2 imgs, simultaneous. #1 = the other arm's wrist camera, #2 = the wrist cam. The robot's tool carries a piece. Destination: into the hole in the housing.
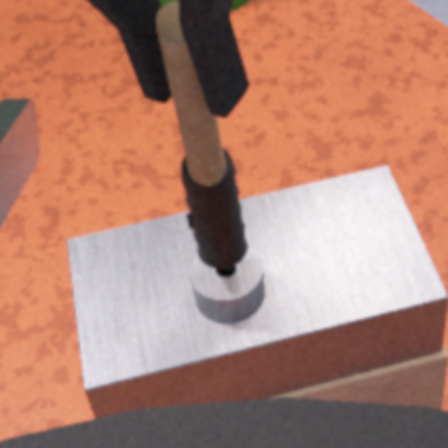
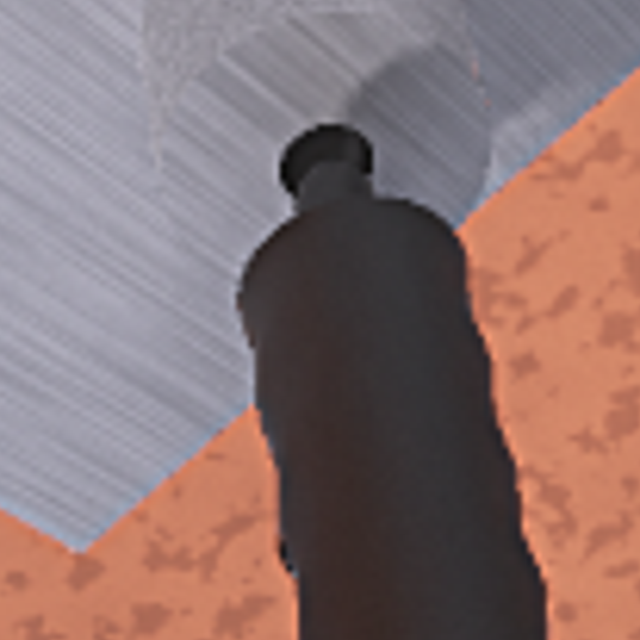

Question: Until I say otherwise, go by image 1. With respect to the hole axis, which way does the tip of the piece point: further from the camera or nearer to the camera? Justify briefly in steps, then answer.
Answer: Tip at (226, 265)
50 mm back along its center line: (198, 122)
If it were straight, that would be at (203, 113)
The difference has a component of 8.5 px nearer to the camera
At about 3.53 px/mm, that's 8.5 / 3.53 = 2.4 mm
Its tail end leans asin(2.4 / 50) = 3° that way, so its tip points further from the camera
Answer: Further
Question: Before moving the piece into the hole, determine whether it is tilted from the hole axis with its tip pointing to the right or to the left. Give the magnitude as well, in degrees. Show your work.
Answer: Tip at (226, 265)
50 mm back along its center line: (198, 122)
If it were straight, that would be at (203, 113)
The difference has a component of 6.1 px to the left
At about 5.11 px/mm, that's 6.1 / 5.11 = 1.2 mm
Its tail end leans asin(1.2 / 50) = 1° that way, so its tip points to the right
Answer: Right, 1°
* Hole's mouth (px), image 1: (226, 269)
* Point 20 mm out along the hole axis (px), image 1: (217, 215)
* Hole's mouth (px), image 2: (326, 165)
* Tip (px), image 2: (330, 182)
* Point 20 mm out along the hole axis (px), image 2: (386, 456)
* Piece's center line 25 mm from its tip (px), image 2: (413, 576)
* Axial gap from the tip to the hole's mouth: 1.4 mm
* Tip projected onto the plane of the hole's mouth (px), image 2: (326, 162)
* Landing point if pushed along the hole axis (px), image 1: (226, 269)
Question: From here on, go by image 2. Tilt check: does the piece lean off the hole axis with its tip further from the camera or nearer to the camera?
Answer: Nearer
